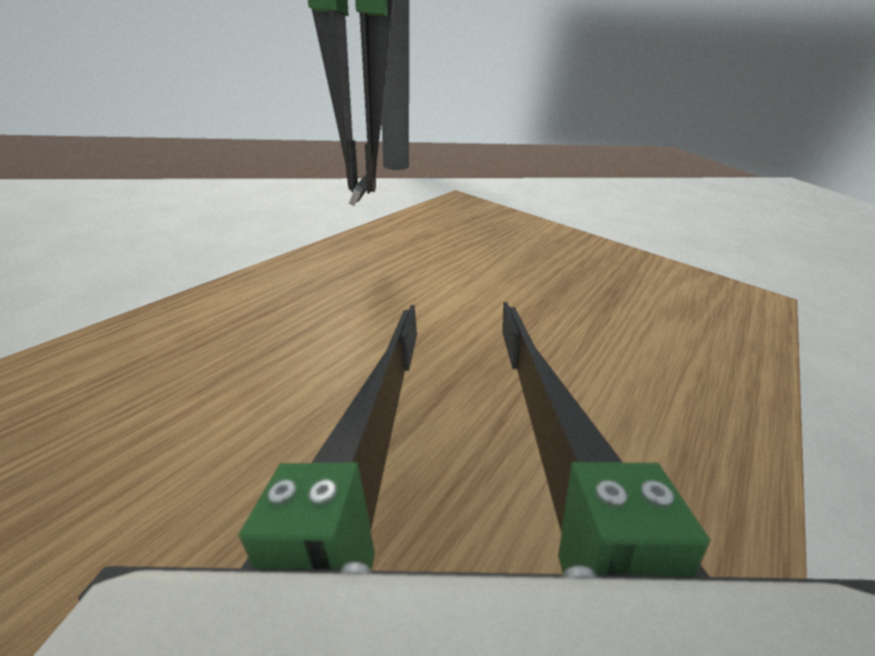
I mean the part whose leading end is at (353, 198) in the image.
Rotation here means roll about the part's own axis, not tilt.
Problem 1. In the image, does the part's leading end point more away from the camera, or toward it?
toward
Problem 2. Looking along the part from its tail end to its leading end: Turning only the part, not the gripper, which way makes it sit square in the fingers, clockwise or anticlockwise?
clockwise
